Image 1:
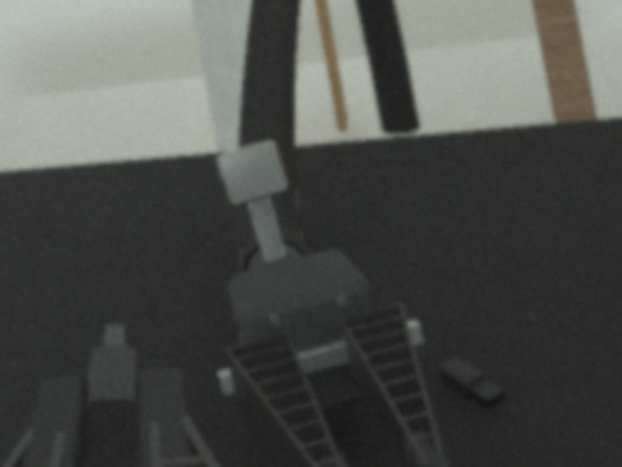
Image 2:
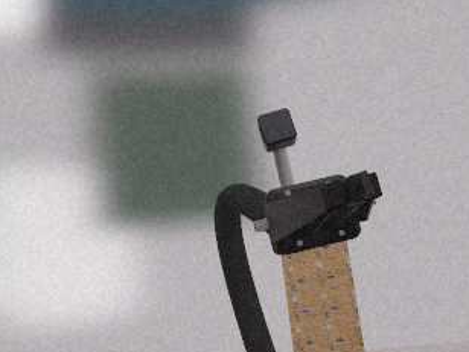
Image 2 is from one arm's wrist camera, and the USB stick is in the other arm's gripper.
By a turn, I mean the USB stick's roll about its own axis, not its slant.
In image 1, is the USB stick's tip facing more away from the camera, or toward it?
away

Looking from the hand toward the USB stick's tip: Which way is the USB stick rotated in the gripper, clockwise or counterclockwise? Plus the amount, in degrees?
clockwise, 5°

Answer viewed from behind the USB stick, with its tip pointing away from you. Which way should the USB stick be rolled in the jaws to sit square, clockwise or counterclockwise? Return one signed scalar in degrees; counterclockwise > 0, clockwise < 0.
5
